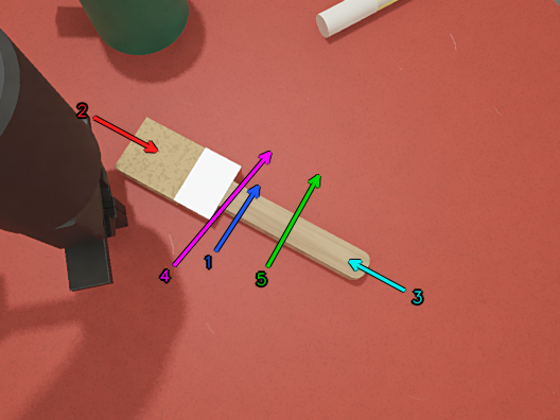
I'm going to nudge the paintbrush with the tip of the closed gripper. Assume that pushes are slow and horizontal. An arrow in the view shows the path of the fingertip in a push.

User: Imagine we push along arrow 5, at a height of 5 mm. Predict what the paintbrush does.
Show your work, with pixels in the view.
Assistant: The push goes from (268, 266) to (318, 176).
In the view, it goes mostly up.
The center of mass is at (226, 195).
The push's line passes right of the center of mass.
Pushing up, right of the center of mass, turns it counterclockwise.
Answer: It slides, and turns counterclockwise by about 35° (seen from above).
